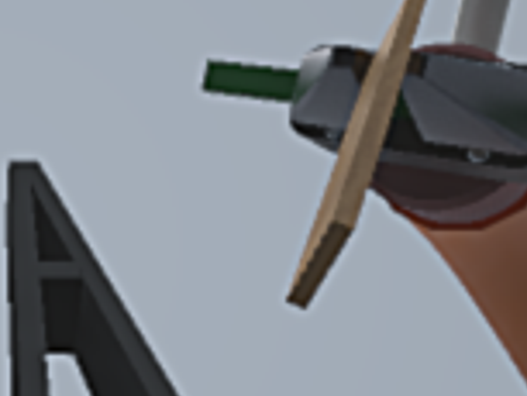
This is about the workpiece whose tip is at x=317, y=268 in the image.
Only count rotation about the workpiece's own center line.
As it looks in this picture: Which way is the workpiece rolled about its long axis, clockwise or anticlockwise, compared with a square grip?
Clockwise

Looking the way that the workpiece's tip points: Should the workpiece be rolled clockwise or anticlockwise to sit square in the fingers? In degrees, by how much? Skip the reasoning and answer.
Clockwise, 19 degrees

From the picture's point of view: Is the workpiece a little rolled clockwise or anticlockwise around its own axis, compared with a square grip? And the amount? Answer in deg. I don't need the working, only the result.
Clockwise, 19 degrees

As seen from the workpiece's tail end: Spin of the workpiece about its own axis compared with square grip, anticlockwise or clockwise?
Anticlockwise
